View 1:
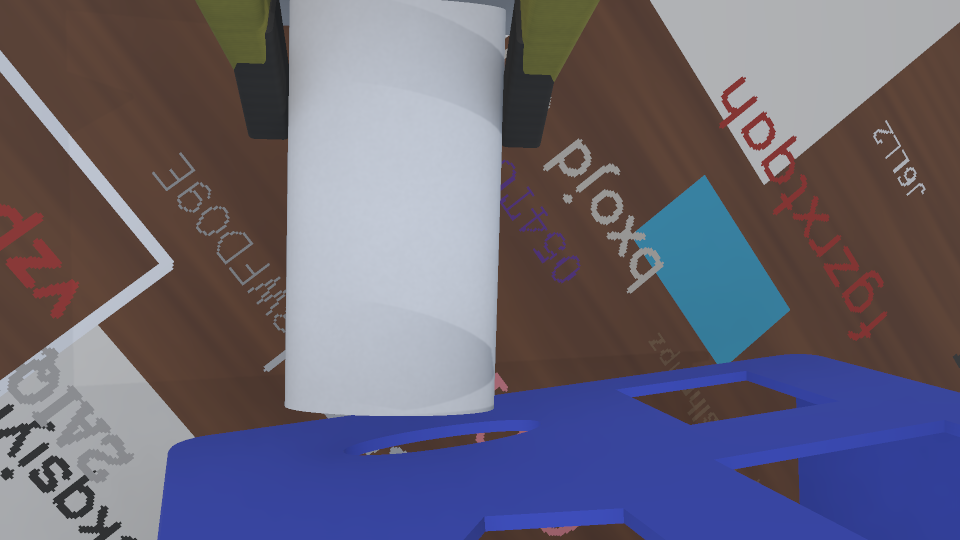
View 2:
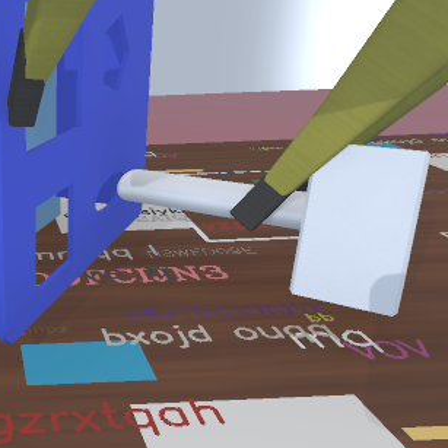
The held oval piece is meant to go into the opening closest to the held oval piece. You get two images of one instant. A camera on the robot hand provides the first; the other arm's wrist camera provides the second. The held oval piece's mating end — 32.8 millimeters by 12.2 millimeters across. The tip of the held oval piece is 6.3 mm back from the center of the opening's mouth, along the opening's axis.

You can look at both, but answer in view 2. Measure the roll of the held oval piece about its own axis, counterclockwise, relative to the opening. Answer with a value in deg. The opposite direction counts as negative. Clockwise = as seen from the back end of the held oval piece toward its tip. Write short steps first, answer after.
Across its tip, its midline runs from (132, 200) to (136, 169)
Matched to the opening, that would run from (134, 199) to (135, 169)
So it's rolled about 12° clockwise
=> -12

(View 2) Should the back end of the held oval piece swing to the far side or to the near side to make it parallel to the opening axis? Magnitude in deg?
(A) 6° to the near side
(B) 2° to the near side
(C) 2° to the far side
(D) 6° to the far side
D

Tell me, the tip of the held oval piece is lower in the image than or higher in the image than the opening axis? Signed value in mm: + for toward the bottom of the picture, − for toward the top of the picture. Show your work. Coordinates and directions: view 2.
Tip at (134, 184), opening at (111, 191)
Gap along the axis ≈ 6.3 mm
Pushed straight in, it lands at (118, 182)
Its miss has a component of 9.3 px toward the top of the picture
Scale that way ≈ 2.6 px/mm
Offset = 9.3 / 2.6 = 3.6 mm
=> -3.6

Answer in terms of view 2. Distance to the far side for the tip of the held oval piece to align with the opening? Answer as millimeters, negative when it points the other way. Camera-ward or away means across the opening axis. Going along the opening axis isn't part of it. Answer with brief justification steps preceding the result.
View 2: tip at (134, 184), opening at (111, 191)
View 1: tip at (390, 406), opening at (444, 436)
Let g be the gap along the axis, d the offset away from view 2's camera, and s the offset downward in view 2
s ≈ -3.6 mm
In view 2 it looks 8.5 mm out along the axis: 0.95 g + 0.31 d = 8.5
In view 1 it looks -8.2 mm across the axis (right is positive): -1.0 d + 0.09 s = -8.2
Solving: g = 6.4 mm, d = 7.9 mm
=> -7.9

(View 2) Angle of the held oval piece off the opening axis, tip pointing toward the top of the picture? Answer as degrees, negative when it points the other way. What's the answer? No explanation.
1

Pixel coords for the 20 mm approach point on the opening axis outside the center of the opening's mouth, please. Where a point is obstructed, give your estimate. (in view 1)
(435, 314)

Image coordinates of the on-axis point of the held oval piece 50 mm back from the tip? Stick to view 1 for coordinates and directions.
(397, 85)

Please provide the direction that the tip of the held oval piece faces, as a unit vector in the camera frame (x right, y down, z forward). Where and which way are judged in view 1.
[-0.03, 1.00, 0.08]

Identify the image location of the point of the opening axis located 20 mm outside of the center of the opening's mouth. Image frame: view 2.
(164, 198)

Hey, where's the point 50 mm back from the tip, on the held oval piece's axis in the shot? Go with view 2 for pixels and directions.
(274, 206)

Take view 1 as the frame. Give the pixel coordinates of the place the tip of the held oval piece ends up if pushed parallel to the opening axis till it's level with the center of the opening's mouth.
(393, 446)

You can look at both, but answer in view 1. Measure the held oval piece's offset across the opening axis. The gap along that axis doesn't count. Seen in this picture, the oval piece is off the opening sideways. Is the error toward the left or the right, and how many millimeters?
Toward the left, 8.3 mm

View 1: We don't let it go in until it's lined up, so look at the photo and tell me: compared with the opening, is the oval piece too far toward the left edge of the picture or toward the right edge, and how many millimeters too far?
Toward the left edge, 8.3 mm
